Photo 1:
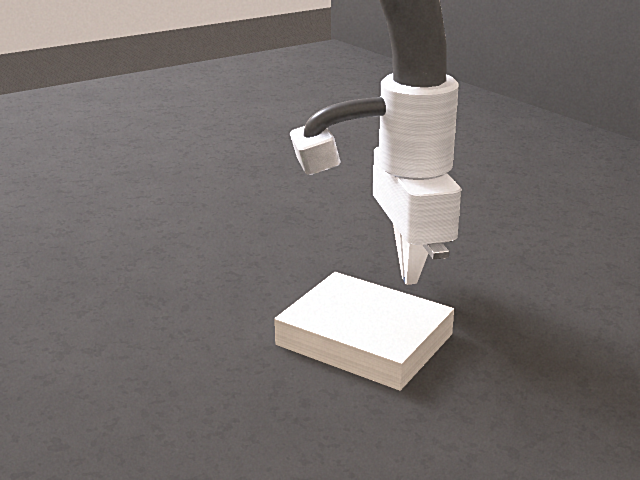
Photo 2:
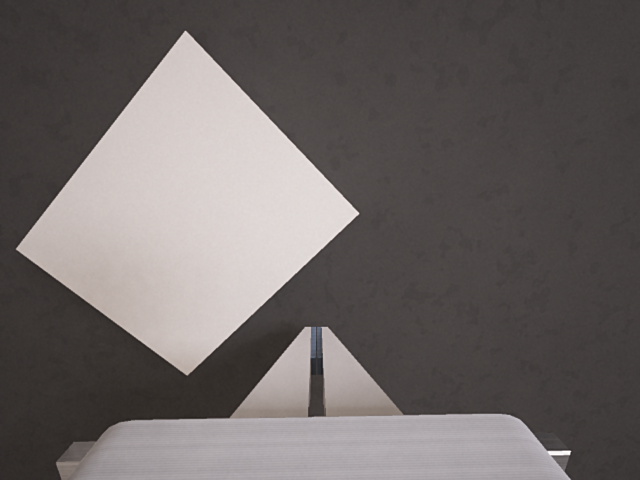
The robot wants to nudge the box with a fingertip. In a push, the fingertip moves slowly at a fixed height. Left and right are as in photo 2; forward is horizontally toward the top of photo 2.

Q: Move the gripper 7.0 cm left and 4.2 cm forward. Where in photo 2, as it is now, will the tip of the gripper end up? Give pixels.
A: (156, 251)

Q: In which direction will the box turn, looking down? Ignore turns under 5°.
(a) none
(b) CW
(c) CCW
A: b
